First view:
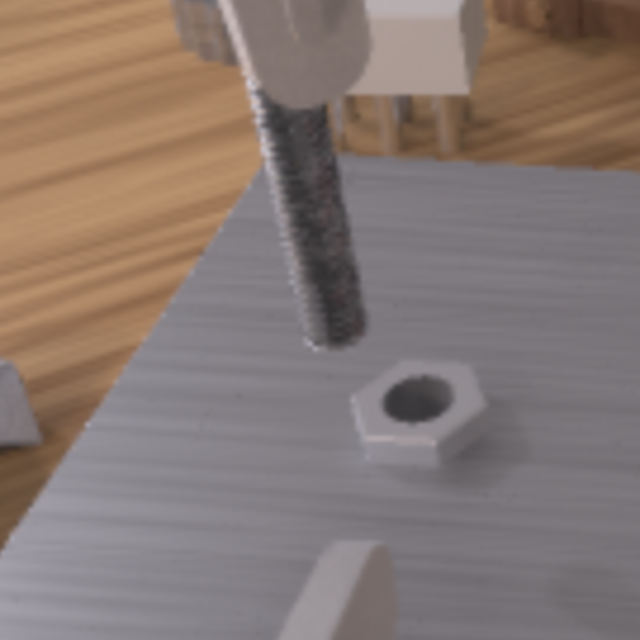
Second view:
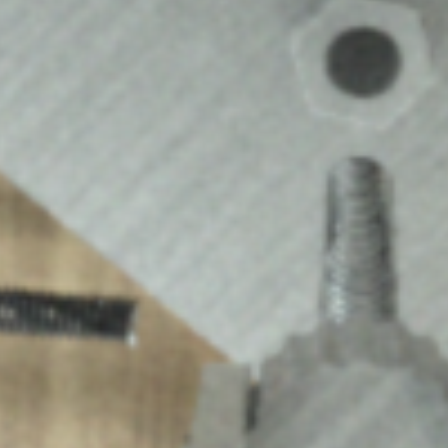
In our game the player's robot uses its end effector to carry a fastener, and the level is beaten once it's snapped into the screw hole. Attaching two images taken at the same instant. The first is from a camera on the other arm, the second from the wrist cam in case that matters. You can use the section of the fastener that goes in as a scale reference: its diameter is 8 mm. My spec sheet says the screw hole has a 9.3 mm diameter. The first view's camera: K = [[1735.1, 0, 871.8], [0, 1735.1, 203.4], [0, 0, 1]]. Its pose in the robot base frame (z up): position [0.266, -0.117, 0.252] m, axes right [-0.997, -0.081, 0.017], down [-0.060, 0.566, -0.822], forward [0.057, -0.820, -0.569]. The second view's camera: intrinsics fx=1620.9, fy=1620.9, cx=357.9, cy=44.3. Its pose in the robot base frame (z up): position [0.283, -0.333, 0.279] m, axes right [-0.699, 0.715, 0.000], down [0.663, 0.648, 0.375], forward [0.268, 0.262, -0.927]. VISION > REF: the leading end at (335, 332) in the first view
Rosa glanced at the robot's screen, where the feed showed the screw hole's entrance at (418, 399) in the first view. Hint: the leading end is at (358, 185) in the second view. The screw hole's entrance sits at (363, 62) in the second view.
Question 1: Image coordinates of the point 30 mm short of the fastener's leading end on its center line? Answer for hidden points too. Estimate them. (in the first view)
(293, 122)
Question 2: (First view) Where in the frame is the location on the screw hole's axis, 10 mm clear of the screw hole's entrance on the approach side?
(408, 338)
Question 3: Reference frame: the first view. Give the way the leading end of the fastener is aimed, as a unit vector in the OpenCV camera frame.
[-0.02, 0.82, 0.57]
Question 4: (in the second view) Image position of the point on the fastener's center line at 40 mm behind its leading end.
(358, 393)
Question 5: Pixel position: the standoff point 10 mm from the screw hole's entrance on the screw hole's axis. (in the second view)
(363, 97)
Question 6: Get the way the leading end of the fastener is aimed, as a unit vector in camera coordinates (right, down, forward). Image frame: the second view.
[0.00, -0.37, 0.93]
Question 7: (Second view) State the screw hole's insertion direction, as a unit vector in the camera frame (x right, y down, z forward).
[0.00, -0.37, 0.93]
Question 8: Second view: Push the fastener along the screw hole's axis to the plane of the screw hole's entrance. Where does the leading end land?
(358, 129)
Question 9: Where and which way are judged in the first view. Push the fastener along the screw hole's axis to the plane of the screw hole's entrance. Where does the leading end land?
(354, 424)
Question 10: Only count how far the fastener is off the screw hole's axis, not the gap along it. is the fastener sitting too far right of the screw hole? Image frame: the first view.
no
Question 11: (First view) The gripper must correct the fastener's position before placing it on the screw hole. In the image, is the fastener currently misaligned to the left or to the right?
To the left
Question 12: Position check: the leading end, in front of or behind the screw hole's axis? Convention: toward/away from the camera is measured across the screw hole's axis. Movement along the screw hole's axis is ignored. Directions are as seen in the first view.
In front
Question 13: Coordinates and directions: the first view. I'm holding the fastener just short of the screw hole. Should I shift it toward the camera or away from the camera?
I should shift it away from the camera.
